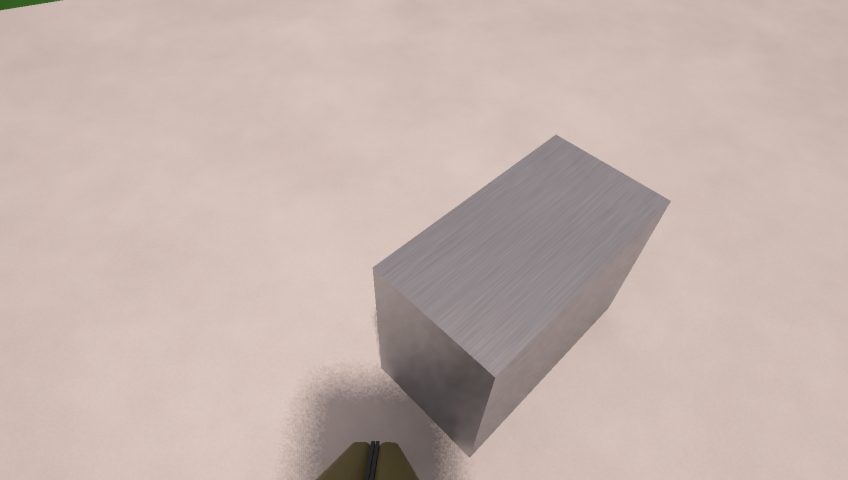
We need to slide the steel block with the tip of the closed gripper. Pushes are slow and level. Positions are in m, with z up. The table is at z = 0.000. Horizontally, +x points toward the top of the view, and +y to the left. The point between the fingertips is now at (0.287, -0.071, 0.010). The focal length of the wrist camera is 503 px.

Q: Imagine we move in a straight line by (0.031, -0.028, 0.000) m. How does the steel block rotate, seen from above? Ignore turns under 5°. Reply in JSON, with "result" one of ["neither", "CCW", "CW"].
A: {"result": "neither"}
